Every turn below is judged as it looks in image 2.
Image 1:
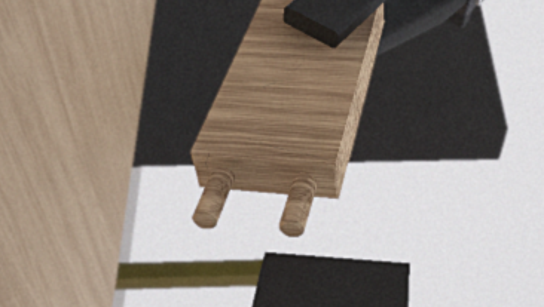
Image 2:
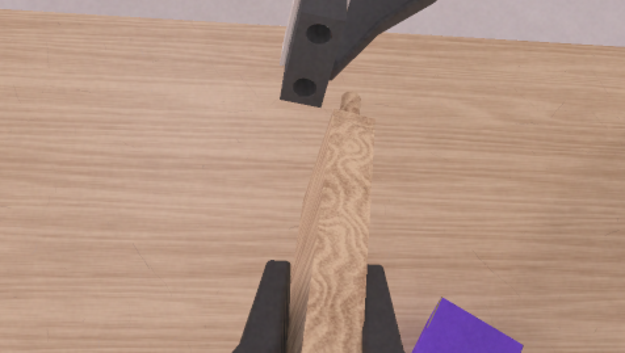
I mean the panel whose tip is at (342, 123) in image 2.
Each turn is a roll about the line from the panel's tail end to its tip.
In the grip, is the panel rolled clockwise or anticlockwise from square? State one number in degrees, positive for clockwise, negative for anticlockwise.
12.8

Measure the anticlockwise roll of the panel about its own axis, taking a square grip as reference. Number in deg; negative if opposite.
-12.8

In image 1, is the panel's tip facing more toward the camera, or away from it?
toward
